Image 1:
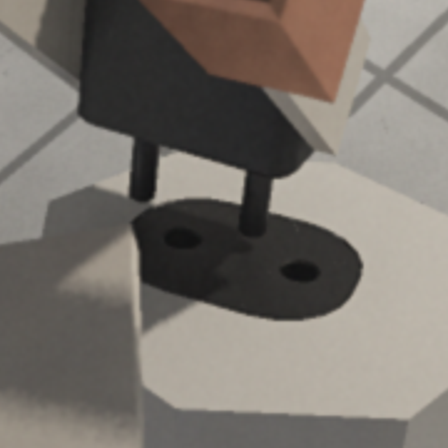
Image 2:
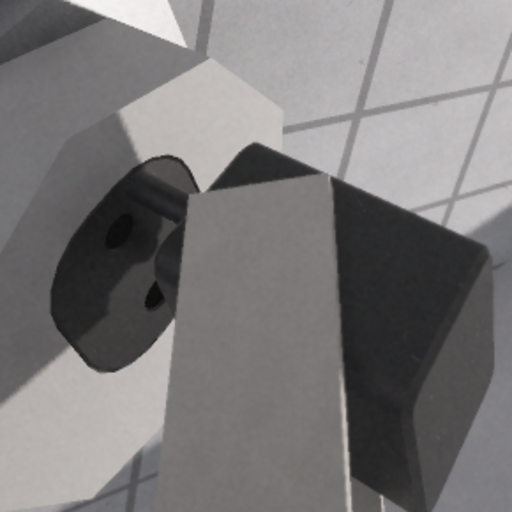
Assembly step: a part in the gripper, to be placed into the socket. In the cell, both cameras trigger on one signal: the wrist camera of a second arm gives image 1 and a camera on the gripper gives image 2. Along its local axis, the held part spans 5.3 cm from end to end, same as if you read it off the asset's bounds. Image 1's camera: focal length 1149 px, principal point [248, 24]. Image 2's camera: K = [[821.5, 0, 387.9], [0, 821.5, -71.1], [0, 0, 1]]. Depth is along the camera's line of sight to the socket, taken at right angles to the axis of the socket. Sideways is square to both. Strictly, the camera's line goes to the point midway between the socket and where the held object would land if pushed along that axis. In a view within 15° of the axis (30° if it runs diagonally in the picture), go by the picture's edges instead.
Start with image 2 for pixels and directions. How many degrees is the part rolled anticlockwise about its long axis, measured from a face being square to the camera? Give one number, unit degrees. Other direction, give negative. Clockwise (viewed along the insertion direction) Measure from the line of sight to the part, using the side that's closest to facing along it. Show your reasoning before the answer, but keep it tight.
Across its leading end, its midline runs from [141, 231] to [160, 209]
Square to the camera, that would run from [143, 233] to [158, 207]
So it's rolled about 21° clockwise
=> -21
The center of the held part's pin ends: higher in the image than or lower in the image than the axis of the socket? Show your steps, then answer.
Leading end at [150, 220], socket at [141, 263]
Gap along the axis ≈ 2.4 mm
Pushed straight in, it lands at [139, 214]
Its miss has a component of 42.5 px toward the top of the picture
Scale that way ≈ 6.99 px/mm
Offset = 42.5 / 6.99 = 6.1 mm
=> higher
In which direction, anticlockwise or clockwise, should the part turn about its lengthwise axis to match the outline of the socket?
anticlockwise
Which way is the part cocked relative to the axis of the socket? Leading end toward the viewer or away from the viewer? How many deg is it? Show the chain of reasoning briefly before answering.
If it were straight, the part would be seen about 56° from end-on
It's seen about 56° from end-on
Its rear end leans 56 - 56 = 0°
=> 0°
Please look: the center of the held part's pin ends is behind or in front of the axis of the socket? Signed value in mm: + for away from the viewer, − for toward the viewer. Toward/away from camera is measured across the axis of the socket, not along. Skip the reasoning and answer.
-7.6
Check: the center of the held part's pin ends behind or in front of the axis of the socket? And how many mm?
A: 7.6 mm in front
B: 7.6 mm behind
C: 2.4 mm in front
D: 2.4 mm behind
A
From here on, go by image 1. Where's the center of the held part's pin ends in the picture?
[195, 214]
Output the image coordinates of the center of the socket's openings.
[239, 254]
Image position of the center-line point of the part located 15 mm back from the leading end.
[205, 127]
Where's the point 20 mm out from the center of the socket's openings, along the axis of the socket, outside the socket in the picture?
[253, 135]
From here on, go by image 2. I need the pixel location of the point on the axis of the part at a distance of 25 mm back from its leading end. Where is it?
[280, 290]
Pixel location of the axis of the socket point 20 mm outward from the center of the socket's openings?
[237, 319]
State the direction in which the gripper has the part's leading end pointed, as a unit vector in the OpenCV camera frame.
[-0.86, -0.24, 0.44]
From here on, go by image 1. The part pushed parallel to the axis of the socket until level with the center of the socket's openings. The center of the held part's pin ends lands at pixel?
[194, 228]
